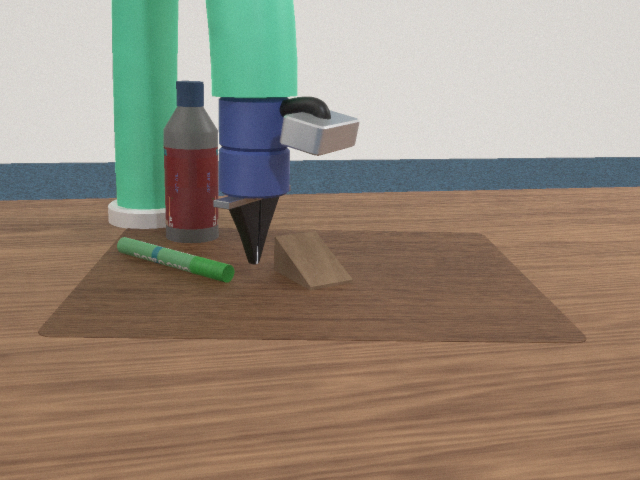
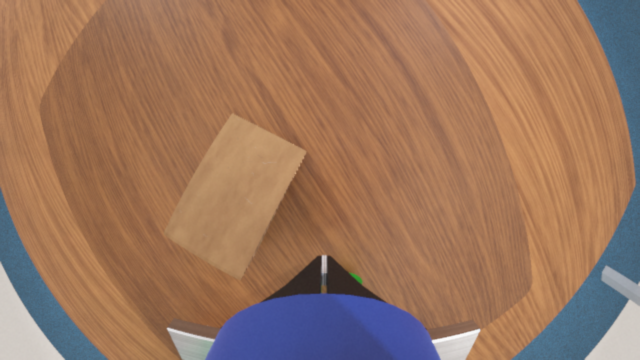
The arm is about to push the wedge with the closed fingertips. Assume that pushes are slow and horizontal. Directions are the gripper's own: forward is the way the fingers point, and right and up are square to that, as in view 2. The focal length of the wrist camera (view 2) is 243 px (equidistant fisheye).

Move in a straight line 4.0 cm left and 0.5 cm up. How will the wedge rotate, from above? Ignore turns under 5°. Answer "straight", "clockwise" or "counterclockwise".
clockwise

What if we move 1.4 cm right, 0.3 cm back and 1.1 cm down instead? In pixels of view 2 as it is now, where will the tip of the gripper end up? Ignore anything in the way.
(351, 281)

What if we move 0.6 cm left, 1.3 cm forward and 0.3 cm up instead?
(313, 244)

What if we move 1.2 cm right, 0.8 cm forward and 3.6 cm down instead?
(344, 305)

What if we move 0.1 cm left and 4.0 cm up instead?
(321, 183)
